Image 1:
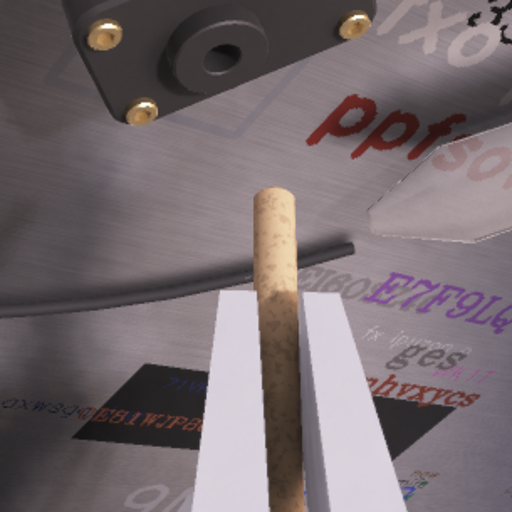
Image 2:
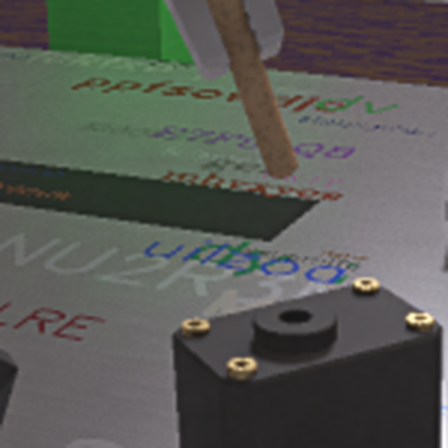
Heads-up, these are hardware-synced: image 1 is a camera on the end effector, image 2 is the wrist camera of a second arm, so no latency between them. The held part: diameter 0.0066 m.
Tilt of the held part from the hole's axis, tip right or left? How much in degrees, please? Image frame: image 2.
Right, 16.8 degrees

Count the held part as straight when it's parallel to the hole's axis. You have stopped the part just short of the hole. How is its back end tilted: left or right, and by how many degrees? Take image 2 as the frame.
Left, 16.8°

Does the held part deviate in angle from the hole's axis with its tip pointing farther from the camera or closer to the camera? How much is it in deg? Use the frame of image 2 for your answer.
Farther, 7.6 degrees

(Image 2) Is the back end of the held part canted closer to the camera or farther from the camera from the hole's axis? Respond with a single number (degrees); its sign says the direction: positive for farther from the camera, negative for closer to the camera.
-7.6
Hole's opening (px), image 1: (222, 59)
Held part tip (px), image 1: (273, 194)
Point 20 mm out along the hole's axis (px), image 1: (257, 141)
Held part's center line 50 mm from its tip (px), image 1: (279, 505)
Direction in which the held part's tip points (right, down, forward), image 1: [0.02, -0.76, 0.65]
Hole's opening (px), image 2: (294, 316)
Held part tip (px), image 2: (284, 173)
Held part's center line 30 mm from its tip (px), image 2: (237, 41)
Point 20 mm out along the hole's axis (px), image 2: (292, 227)
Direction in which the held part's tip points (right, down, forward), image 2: [0.25, 0.82, 0.51]
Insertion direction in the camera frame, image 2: [-0.02, 0.92, 0.38]
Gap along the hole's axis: 32 mm
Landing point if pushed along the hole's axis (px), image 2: (288, 316)
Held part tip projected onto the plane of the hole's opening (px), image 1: (215, 58)
